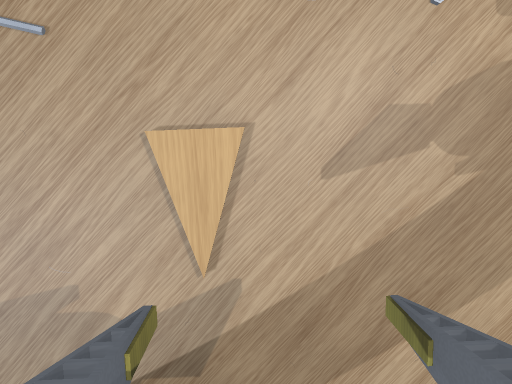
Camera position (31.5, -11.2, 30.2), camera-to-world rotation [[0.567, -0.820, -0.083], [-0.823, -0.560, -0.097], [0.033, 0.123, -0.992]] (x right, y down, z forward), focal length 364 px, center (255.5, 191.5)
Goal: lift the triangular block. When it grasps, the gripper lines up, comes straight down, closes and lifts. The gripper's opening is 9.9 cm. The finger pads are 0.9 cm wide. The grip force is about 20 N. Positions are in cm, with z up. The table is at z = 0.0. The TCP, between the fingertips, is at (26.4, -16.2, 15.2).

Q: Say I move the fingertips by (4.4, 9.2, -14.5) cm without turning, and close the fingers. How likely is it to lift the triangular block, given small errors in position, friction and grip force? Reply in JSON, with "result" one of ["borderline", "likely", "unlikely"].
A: {"result": "borderline"}

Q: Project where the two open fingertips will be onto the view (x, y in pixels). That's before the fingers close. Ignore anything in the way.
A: (132, 125) and (257, 122)

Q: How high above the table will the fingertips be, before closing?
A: 0.7 cm

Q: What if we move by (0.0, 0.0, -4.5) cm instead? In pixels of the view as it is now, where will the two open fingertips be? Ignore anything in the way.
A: (176, 277) and (354, 270)

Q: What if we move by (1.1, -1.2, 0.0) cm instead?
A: (195, 309) and (422, 300)
